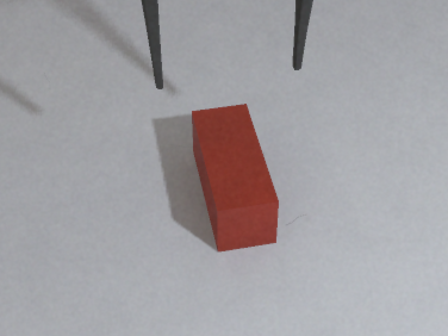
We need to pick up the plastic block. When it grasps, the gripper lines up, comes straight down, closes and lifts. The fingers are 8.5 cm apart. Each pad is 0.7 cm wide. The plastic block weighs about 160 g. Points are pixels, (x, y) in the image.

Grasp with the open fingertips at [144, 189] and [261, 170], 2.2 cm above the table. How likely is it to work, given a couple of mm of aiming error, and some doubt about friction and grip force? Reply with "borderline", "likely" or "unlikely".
borderline
